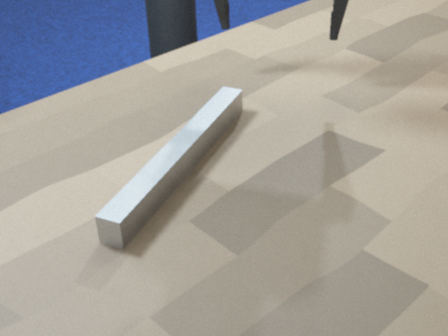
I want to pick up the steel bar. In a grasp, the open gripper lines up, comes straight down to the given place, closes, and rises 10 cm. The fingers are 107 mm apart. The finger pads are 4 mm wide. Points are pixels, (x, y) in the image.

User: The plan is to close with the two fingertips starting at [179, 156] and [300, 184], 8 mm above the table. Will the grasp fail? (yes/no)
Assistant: yes
